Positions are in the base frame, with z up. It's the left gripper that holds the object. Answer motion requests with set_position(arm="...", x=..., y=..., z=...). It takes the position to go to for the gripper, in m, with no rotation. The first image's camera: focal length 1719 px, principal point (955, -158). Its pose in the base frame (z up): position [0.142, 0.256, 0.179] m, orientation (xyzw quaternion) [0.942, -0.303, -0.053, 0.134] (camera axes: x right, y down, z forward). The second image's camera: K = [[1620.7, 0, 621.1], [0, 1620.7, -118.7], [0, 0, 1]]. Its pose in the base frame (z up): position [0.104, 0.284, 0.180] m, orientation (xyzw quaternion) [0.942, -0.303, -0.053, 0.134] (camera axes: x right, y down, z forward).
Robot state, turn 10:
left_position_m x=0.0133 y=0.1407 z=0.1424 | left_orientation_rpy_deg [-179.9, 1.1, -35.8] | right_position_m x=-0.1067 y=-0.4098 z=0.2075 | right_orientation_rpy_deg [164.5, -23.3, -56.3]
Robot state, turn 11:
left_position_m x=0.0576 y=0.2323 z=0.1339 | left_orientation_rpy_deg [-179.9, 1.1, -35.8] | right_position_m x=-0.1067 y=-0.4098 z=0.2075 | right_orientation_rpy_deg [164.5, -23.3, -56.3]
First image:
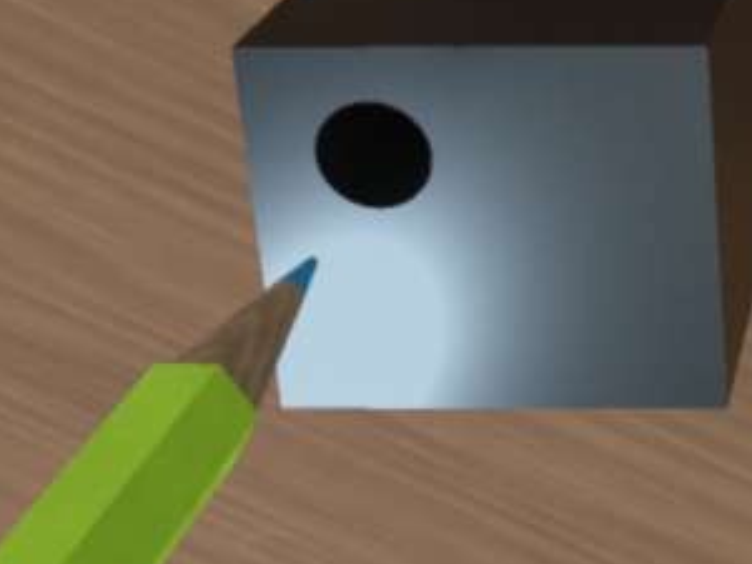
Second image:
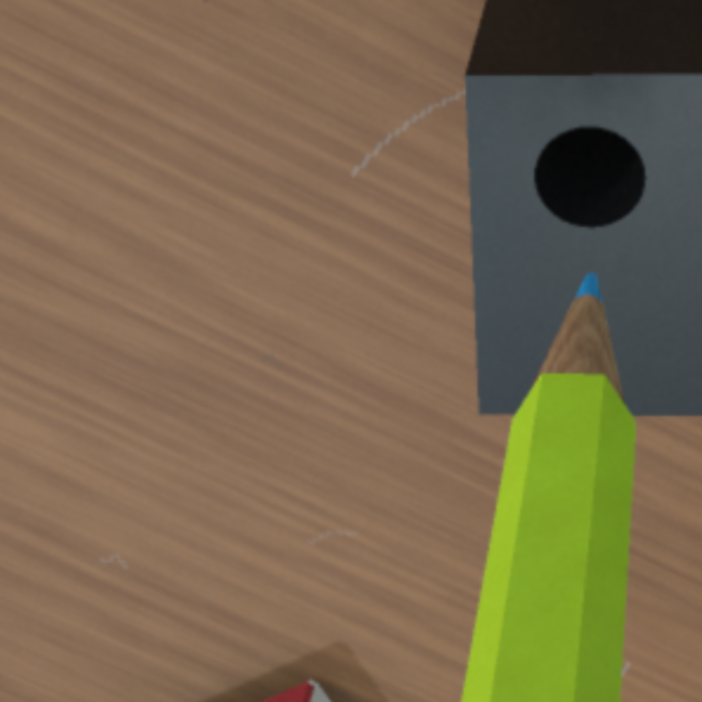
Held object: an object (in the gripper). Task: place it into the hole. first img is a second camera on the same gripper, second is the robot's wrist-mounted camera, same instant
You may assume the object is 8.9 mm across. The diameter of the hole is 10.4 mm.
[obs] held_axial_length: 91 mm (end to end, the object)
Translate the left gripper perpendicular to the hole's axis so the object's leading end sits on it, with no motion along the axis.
set_position(arm="left", x=0.0575, y=0.2335, z=0.1339)
